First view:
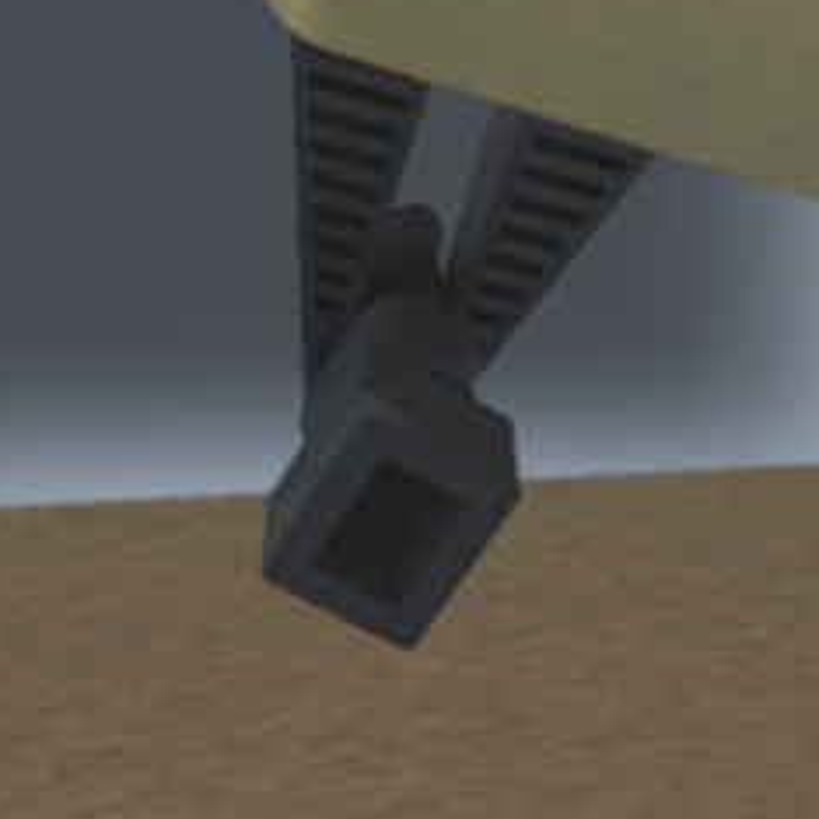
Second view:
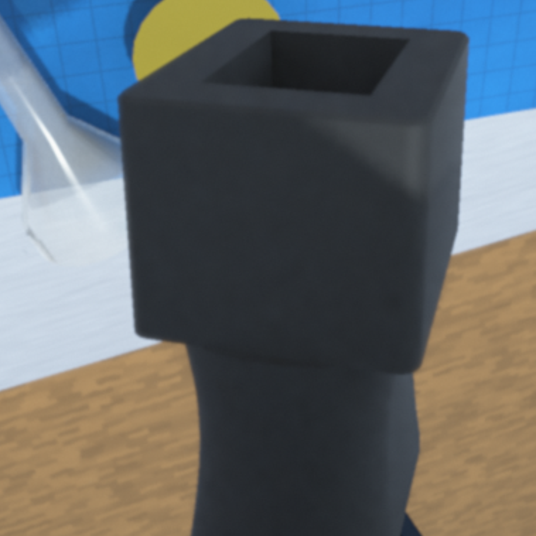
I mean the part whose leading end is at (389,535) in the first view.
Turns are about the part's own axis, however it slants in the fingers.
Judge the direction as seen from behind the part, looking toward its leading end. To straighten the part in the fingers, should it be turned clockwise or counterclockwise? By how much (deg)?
Clockwise, 15 degrees
